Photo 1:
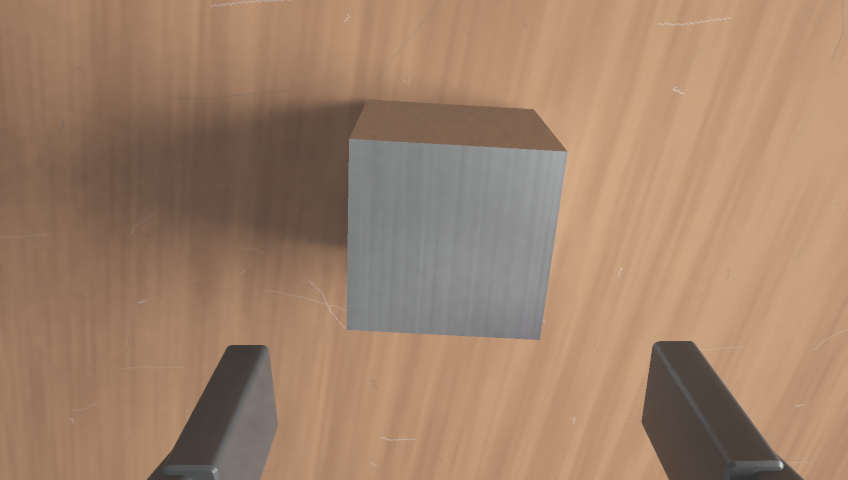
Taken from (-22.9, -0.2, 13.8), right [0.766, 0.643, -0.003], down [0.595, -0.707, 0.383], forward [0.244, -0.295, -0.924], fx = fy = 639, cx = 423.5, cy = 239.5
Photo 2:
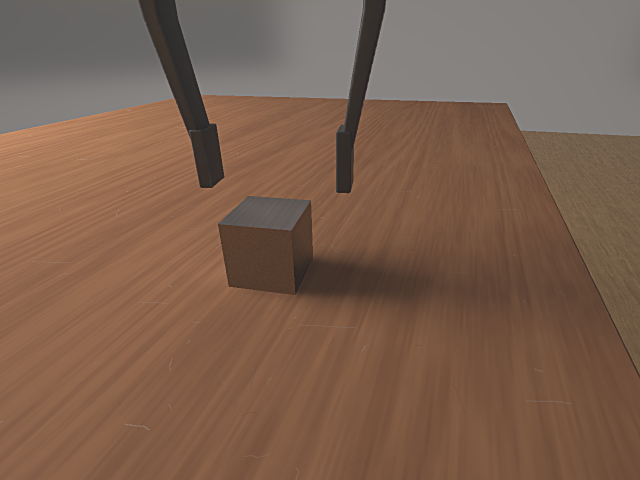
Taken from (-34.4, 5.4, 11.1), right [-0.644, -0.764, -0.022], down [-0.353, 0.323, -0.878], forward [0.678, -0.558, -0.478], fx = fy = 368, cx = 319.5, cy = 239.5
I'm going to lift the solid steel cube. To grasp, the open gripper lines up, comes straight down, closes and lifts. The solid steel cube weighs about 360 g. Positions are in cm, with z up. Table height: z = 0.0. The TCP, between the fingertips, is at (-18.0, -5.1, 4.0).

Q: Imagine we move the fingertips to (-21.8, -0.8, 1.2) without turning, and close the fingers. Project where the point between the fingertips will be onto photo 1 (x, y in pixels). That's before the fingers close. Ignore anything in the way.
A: (453, 44)

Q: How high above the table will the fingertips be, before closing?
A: 1.2 cm

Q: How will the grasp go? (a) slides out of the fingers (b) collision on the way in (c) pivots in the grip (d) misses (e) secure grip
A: d
